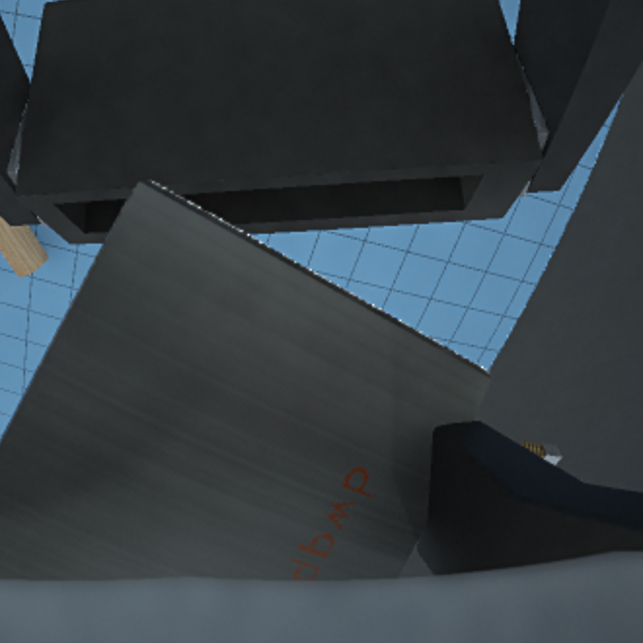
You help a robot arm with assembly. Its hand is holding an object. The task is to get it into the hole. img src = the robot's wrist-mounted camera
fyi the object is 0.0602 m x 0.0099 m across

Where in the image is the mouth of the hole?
(267, 206)
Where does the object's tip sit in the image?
(326, 285)
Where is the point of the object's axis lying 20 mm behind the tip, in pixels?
(264, 414)
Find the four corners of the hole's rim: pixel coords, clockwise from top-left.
(52, 204), (484, 174), (465, 209), (84, 233)
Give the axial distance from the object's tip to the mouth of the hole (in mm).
13.2
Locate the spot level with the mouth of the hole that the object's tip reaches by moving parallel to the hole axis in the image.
(320, 199)
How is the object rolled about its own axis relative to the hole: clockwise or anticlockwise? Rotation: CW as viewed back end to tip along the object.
Clockwise
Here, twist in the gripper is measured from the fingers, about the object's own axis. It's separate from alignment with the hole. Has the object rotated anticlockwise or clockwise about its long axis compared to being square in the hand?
Clockwise
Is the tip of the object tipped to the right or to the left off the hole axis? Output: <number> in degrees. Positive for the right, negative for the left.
27
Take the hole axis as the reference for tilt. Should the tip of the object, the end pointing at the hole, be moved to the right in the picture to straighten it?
No
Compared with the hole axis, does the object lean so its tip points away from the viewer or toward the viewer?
Toward
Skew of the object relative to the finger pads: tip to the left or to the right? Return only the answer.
Right
